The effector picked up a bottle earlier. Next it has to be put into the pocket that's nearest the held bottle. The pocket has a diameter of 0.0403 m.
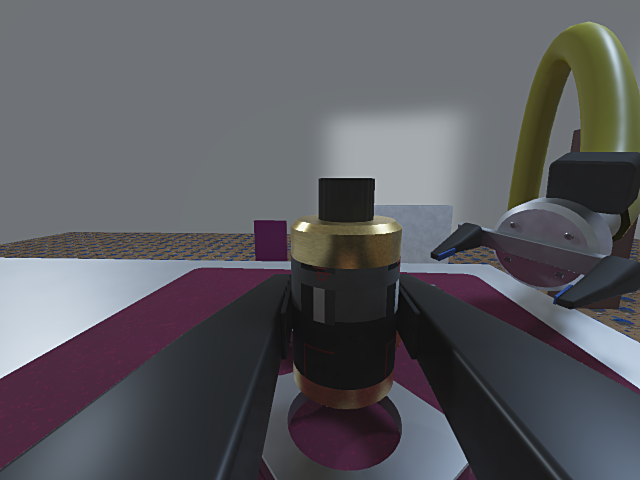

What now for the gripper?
It's lined up and straight, so push it straight in.
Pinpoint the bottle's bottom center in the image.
(342, 376)
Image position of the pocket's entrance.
(343, 415)
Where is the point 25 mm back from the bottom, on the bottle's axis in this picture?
(343, 307)
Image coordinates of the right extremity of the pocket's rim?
(401, 419)
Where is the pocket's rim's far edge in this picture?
(344, 378)
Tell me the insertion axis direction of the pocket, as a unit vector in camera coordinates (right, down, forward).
[0.00, 0.98, 0.19]
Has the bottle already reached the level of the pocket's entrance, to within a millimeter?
No
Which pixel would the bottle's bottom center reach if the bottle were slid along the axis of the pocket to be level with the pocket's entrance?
(341, 419)
